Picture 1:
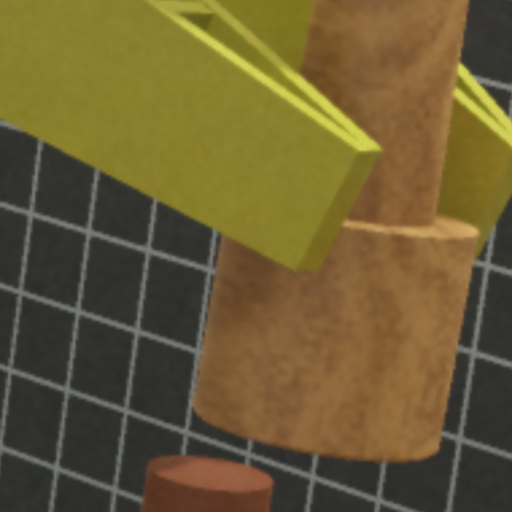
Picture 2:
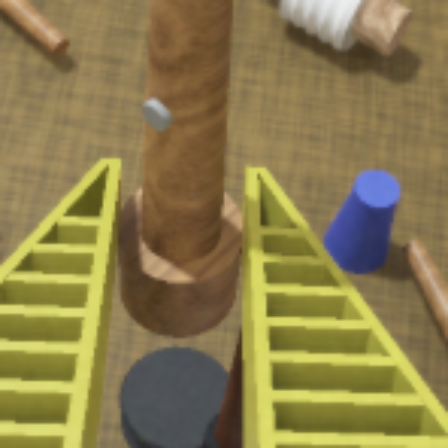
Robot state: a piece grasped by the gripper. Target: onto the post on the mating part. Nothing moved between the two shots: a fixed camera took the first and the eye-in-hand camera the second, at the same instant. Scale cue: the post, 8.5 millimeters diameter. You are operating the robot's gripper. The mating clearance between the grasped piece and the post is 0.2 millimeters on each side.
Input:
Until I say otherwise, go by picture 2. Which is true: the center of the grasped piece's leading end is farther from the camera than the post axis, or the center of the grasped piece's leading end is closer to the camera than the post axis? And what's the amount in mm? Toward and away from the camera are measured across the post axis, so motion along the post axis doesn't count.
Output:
5.2 mm closer
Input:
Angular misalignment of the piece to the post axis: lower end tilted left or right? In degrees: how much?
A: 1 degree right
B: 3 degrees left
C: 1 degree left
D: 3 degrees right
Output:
D
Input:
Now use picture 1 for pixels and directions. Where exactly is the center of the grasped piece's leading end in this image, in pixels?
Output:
(314, 429)
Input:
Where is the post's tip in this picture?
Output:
(210, 473)
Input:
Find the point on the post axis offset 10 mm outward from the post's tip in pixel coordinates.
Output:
(231, 329)
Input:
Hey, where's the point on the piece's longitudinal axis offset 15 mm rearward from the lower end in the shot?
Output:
(351, 224)
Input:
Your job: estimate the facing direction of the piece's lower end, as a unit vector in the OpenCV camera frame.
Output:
[-0.17, 0.97, 0.16]
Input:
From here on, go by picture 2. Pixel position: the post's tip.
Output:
(280, 282)
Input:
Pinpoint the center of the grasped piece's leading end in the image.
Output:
(178, 287)
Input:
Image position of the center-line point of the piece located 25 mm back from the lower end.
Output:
(183, 190)
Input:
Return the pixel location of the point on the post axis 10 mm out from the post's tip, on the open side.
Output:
(290, 247)
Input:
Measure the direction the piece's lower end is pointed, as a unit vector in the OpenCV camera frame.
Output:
[-0.12, 0.52, 0.85]
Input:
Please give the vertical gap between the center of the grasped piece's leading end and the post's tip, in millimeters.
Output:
0.6
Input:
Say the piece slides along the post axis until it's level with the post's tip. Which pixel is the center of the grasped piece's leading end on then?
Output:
(178, 289)
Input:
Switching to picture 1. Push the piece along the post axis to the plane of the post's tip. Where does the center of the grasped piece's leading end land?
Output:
(313, 437)
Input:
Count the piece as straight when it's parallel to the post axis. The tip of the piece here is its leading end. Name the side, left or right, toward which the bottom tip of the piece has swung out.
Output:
left
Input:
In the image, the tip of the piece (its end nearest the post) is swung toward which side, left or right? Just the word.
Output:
left
